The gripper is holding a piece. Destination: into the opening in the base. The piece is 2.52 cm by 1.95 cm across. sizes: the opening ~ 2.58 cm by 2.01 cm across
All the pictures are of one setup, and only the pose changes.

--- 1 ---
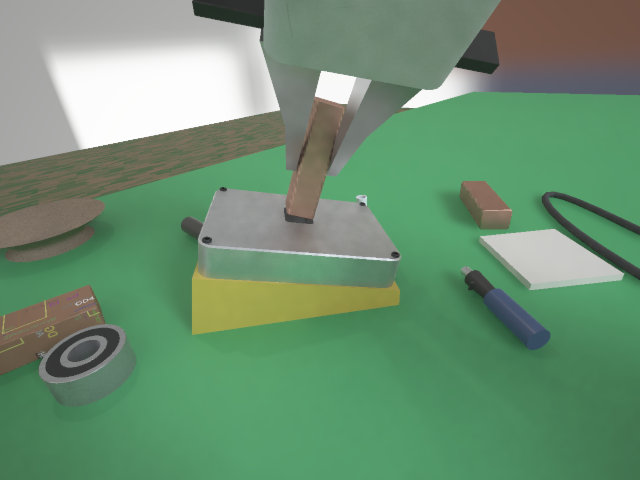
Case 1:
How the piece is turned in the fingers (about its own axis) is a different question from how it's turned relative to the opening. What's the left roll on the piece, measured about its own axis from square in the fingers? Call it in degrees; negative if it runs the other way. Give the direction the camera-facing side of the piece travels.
-2

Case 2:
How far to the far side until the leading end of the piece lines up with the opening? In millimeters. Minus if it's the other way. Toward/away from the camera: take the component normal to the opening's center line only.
-2.6
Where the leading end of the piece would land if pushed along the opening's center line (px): (298, 214)
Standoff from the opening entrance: 2.9 mm

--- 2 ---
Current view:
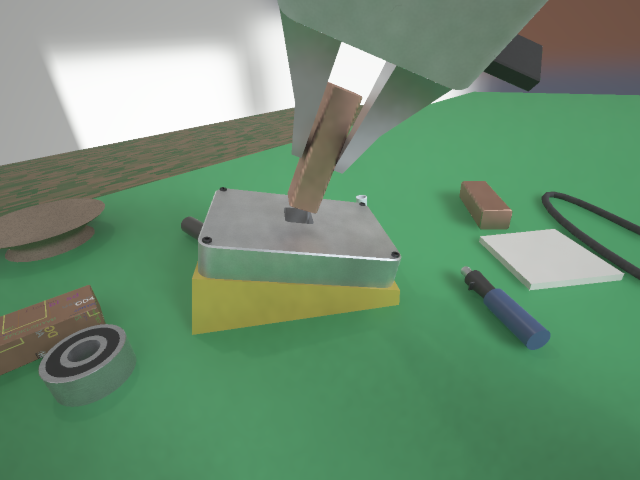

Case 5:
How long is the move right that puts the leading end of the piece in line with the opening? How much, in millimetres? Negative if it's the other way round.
-1.0

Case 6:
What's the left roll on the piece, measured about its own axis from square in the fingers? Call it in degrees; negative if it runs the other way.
-10

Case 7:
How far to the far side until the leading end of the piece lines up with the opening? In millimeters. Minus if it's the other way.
8.9
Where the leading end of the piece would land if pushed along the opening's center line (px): (299, 220)
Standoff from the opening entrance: 13.2 mm

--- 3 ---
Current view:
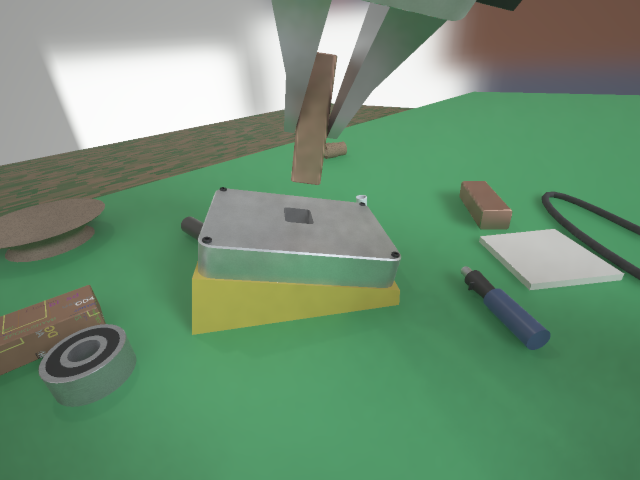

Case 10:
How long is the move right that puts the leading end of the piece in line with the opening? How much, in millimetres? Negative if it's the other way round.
-1.5

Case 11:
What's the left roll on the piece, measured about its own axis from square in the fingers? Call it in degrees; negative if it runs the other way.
8

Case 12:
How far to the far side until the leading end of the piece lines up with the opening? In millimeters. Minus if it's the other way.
-1.2
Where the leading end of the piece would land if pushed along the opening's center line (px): (300, 215)
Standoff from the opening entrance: 27.5 mm

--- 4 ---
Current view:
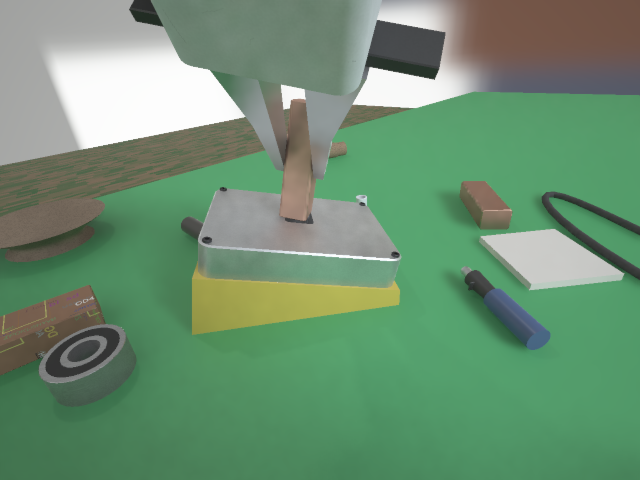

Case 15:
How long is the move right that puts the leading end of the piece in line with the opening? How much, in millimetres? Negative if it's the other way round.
1.9

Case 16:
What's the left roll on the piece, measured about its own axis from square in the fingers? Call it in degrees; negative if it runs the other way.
0

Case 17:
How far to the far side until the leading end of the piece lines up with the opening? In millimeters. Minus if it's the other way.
-1.6
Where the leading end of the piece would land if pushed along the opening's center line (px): (295, 214)
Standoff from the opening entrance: 0.7 mm

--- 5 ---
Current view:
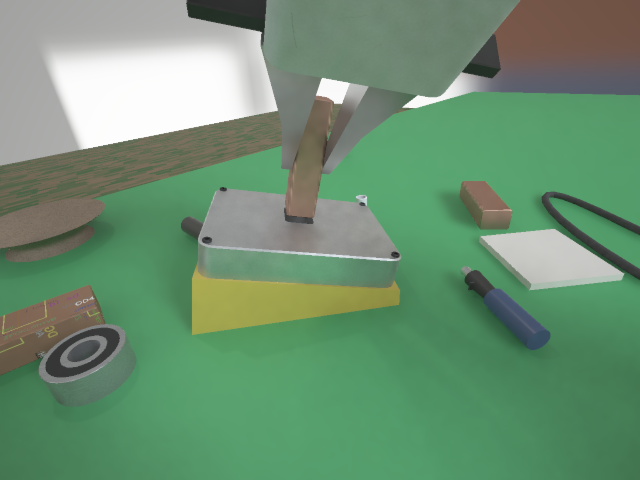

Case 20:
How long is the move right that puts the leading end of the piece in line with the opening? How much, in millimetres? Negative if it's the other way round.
0.0

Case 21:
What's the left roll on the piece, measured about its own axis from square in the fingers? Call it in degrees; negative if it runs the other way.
0

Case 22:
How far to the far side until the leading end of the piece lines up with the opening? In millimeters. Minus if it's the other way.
0.0
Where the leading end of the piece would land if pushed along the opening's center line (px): (298, 215)
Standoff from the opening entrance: 4.1 mm

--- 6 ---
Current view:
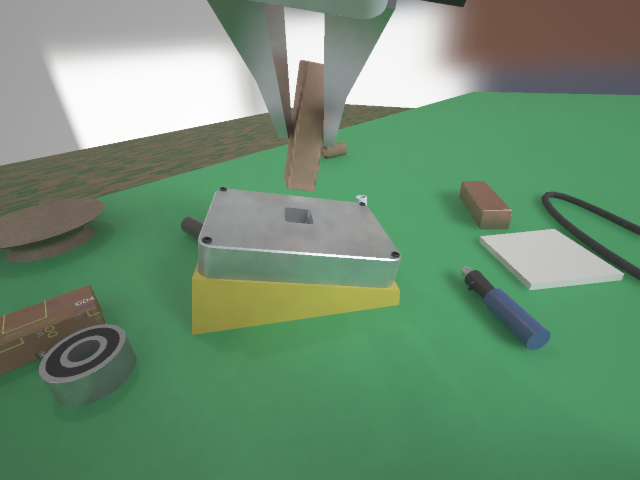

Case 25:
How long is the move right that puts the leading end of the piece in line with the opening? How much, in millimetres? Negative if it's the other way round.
2.9

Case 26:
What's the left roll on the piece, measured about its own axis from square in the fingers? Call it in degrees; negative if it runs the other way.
-18

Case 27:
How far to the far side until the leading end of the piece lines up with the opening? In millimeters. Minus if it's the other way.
-2.3
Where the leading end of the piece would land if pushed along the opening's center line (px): (294, 213)
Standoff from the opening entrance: 22.4 mm
